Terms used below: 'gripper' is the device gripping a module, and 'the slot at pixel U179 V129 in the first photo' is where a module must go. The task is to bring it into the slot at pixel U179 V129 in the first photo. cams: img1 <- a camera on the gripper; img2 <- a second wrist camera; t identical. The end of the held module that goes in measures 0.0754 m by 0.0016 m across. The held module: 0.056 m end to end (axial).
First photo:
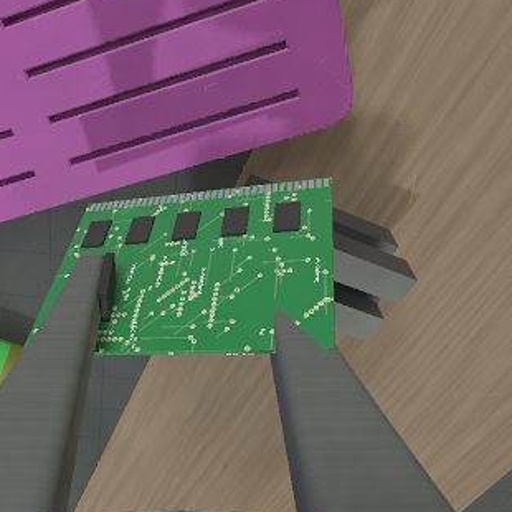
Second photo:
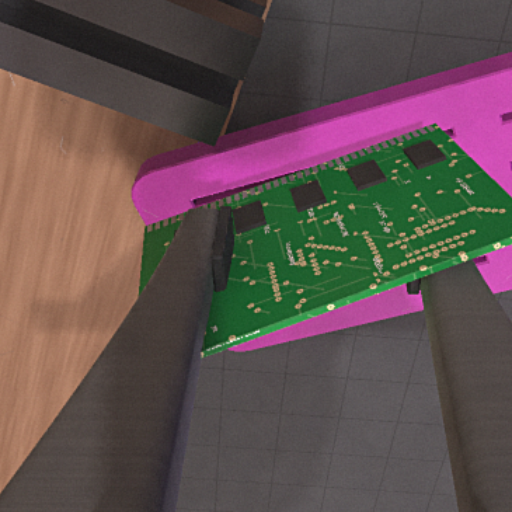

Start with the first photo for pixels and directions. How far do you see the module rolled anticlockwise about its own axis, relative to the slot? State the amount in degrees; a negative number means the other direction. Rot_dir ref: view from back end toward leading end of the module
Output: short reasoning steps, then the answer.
Across its leading end, its midline runs from (94, 205) to (325, 179)
Matched to the slot, that would run from (96, 208) to (324, 175)
So it's rolled about 2° clockwise
Final answer: -2
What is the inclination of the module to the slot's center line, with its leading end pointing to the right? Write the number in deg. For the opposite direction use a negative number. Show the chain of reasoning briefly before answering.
Leading end at (201, 193)
50 mm back along its center line: (168, 331)
If it were straight, that would be at (208, 307)
The difference has a component of 40.9 px to the left
At about 4.37 px/mm, that's 40.9 / 4.37 = 9.4 mm
Its back end leans asin(9.4 / 50) = 11° that way, so its leading end points to the right
Final answer: 11
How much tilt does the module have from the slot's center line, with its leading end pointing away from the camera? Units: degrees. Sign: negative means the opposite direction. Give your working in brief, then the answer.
Leading end at (201, 193)
50 mm back along its center line: (168, 331)
If it were straight, that would be at (208, 307)
The difference has a component of 28.4 px further from the camera
At about 3.23 px/mm, that's 28.4 / 3.23 = 8.8 mm
Its back end leans asin(8.8 / 50) = 10° that way, so its leading end points nearer to the camera
Final answer: -10
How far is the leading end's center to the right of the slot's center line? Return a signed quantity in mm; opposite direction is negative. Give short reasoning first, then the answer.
Leading end at (201, 193), slot at (179, 129)
Gap along the axis ≈ 20.3 mm
Pushed straight in, it lands at (199, 161)
Its miss has a component of 19.1 px to the right
Scale that way ≈ 3.09 px/mm
Offset = 19.1 / 3.09 = 6.2 mm
Final answer: 6.2
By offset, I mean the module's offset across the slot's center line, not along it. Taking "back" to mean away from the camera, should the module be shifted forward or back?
forward
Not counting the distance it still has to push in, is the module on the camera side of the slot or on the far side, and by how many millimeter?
On the far side, 11.7 mm.
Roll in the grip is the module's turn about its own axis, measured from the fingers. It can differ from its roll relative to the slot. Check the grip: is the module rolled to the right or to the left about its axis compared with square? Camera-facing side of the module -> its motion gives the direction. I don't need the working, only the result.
Left
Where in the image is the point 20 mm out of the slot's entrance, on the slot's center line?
(179, 158)
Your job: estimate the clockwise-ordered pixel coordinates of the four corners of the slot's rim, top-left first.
(71, 159), (293, 91), (295, 98), (74, 165)
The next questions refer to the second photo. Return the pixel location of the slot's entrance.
(319, 169)
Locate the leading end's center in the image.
(292, 176)
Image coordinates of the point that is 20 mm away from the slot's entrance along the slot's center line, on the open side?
(319, 213)
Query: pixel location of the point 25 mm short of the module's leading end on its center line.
(310, 222)
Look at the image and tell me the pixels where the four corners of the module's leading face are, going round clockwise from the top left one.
(151, 223), (429, 124), (430, 130), (153, 229)
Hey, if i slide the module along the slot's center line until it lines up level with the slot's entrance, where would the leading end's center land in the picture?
(294, 134)
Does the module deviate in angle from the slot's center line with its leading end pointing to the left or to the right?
Left
